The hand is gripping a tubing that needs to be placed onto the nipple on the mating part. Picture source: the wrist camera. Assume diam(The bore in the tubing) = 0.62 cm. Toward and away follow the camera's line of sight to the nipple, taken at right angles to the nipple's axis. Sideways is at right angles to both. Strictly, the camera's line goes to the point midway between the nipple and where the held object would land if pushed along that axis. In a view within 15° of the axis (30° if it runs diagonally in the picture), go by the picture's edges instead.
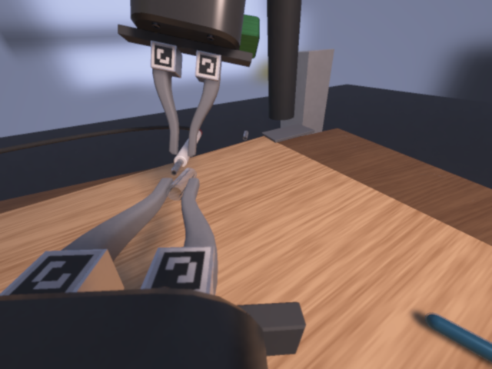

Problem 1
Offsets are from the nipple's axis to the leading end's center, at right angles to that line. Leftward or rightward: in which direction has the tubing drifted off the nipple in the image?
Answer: Rightward
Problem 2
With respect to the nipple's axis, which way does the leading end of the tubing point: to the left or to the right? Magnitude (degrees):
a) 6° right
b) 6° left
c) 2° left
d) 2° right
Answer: a
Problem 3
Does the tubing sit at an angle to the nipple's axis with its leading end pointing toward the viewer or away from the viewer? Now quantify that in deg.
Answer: 8° away
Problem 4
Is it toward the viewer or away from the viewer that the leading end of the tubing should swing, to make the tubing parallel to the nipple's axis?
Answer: Toward
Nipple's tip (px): (173, 172)
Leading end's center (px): (190, 174)
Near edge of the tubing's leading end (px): (193, 168)
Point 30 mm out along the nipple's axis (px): (161, 194)
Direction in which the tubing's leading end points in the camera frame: [-0.06, -0.32, 0.94]
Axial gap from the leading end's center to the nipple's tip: 0.3 cm
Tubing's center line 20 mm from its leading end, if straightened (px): (184, 187)
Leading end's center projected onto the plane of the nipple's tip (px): (190, 172)
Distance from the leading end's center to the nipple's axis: 1.2 cm
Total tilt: 10°
